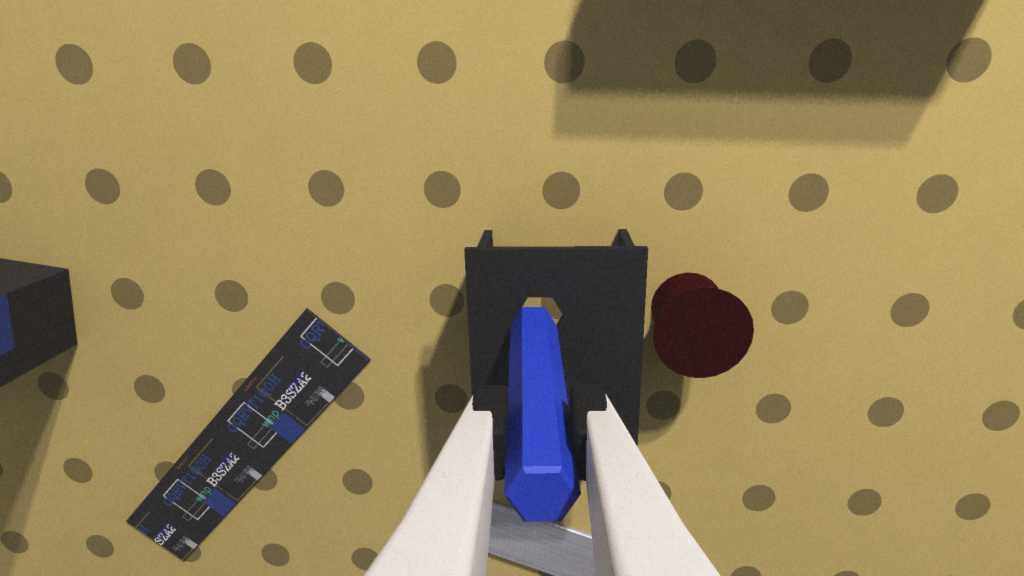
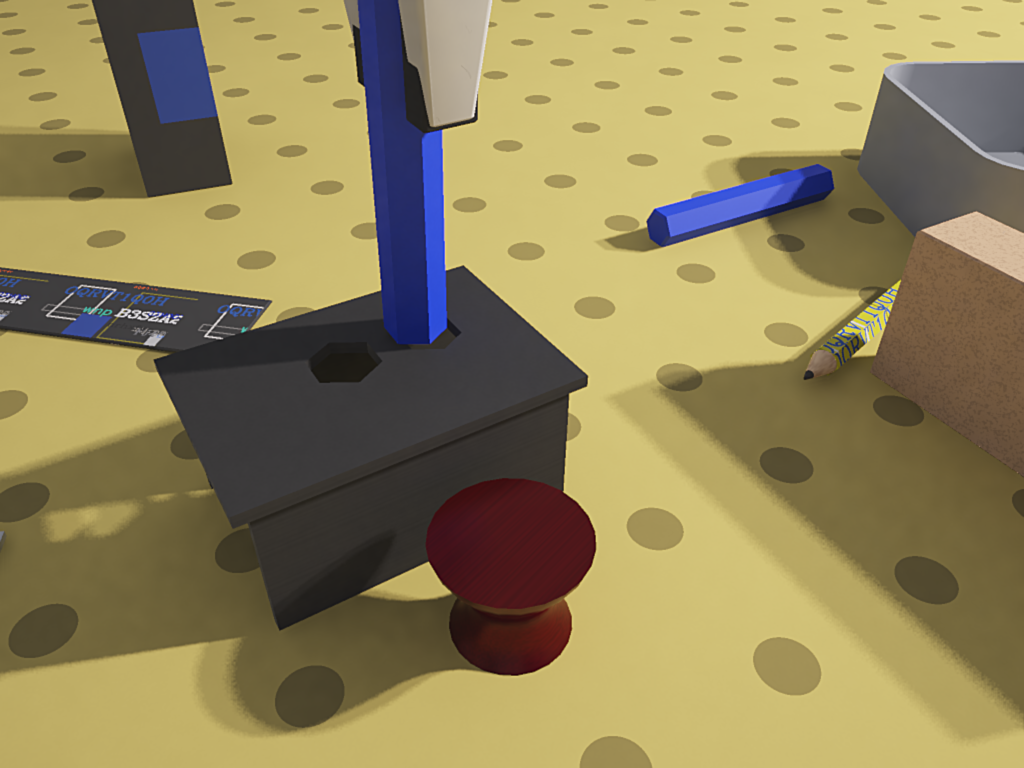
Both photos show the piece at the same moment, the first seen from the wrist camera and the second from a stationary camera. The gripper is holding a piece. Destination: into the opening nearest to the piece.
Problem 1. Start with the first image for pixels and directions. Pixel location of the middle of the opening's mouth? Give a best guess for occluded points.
(540, 316)

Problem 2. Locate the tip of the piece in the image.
(533, 324)

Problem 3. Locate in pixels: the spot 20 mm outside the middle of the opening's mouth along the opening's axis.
(538, 341)

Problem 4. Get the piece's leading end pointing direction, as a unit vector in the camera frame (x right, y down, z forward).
[0.01, -0.33, 0.94]

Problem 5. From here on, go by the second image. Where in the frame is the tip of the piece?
(415, 330)

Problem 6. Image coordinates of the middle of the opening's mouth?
(429, 332)

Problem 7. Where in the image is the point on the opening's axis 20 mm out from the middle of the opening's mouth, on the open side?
(424, 260)

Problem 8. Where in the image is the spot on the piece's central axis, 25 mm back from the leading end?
(410, 240)

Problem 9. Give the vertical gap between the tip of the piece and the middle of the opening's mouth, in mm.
0 mm

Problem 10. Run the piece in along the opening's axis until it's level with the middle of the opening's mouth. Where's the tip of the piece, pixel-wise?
(415, 331)

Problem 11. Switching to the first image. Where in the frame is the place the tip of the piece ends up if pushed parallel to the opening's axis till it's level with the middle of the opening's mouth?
(533, 323)

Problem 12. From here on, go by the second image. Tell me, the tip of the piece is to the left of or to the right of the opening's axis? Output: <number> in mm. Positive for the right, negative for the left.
-3

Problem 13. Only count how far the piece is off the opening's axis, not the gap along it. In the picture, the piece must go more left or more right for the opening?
More right

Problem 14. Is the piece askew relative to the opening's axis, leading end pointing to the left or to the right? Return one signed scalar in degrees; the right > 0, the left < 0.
-1

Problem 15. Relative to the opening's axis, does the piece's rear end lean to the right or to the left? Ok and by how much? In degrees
Right, 1 degree

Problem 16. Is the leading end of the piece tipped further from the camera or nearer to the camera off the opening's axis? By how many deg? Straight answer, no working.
Further, 3 degrees

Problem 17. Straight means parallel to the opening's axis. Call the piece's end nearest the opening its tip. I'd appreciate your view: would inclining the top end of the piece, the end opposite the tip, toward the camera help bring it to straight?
No

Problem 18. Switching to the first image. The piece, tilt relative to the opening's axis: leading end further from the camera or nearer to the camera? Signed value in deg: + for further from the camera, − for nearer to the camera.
0
